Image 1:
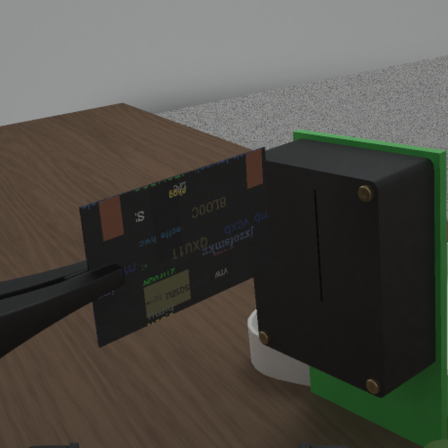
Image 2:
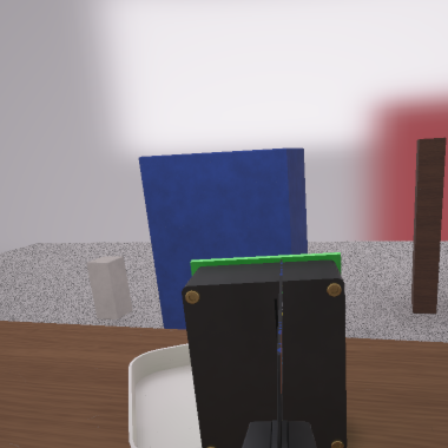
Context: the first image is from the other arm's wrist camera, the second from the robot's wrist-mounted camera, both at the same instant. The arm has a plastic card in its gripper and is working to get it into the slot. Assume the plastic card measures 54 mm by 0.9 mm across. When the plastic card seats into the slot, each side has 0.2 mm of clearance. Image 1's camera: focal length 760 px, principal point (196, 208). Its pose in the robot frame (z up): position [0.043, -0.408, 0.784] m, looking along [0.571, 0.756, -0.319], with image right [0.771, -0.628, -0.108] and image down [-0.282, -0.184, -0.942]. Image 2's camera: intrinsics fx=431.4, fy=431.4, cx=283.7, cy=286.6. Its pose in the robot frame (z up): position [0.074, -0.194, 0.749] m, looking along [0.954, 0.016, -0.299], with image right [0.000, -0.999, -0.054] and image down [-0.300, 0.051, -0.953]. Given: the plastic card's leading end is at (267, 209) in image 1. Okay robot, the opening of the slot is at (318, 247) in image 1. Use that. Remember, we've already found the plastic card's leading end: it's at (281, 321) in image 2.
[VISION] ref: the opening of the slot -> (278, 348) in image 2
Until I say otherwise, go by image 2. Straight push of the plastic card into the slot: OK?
No. Twist the plastic card 3° counterclockwise, as seen from its tail end. Move the plastic card 1.0 mm left and 28.2 mm away from the camera. Then push it straight in.
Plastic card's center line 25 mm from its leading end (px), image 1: (221, 227)
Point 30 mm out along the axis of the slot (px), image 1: (270, 268)
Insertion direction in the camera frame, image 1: [0.77, -0.28, 0.57]
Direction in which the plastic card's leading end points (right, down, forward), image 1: [0.77, -0.28, 0.57]
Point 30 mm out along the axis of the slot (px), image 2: (277, 378)
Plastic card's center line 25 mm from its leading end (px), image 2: (281, 346)
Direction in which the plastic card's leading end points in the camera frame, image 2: [0.00, -0.30, 0.95]
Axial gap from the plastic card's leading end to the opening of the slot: 32.0 mm
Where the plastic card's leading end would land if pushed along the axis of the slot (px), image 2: (281, 297)
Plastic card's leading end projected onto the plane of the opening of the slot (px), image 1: (320, 189)
